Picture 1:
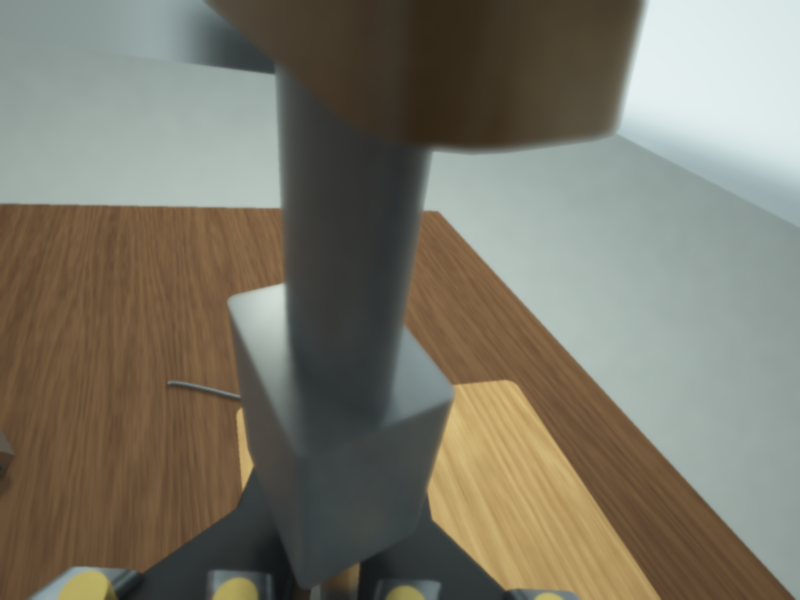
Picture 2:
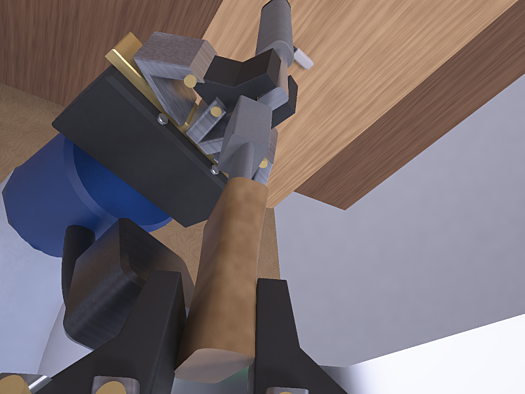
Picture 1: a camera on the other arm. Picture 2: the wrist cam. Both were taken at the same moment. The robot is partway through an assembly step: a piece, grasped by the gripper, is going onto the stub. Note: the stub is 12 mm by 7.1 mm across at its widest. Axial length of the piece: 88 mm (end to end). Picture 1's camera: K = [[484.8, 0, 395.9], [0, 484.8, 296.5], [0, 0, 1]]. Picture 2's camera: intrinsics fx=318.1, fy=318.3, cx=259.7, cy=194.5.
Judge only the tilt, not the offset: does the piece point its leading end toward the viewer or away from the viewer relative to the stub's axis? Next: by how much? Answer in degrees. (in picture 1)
4° away
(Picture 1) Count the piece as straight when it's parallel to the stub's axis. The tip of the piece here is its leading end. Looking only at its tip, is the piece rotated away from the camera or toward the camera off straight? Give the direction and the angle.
Away from the camera, 4°
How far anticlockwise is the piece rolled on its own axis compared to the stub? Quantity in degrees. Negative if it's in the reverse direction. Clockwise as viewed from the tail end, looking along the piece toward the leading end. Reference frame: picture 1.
31
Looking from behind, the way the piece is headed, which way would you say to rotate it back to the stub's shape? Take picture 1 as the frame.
Clockwise.
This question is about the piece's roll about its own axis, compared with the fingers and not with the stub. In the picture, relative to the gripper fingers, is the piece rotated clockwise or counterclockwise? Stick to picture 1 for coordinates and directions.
It's rotated clockwise.
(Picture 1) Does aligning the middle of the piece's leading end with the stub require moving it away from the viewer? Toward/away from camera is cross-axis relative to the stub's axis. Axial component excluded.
yes
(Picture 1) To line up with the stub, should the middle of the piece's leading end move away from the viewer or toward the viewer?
away
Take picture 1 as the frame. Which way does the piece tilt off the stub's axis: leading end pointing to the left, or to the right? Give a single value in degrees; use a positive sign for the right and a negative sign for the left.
-2
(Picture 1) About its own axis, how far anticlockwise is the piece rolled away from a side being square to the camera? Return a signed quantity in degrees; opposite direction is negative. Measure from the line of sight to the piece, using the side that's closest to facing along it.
26
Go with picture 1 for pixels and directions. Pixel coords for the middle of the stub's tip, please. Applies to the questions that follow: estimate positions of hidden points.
[343, 432]
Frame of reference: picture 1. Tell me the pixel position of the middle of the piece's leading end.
[327, 485]
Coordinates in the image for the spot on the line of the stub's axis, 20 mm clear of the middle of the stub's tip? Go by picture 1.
[343, 316]
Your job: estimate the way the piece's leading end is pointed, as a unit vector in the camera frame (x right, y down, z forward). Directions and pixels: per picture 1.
[-0.11, 0.77, 0.63]
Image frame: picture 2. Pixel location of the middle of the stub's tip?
[272, 100]
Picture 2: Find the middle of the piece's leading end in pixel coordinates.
[248, 119]
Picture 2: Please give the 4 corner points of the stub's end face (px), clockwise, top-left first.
[254, 101], [280, 84], [290, 99], [265, 115]
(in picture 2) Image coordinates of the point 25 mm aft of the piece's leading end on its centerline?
[241, 163]
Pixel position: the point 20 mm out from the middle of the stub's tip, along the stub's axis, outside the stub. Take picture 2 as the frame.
[271, 129]
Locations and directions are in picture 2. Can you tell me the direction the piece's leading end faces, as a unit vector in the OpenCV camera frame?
[0.07, -0.75, 0.65]
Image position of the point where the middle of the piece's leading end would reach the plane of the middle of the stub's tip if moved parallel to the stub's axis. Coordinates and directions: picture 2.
[249, 113]
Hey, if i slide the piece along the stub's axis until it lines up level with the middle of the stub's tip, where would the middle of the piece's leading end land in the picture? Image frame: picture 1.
[328, 507]
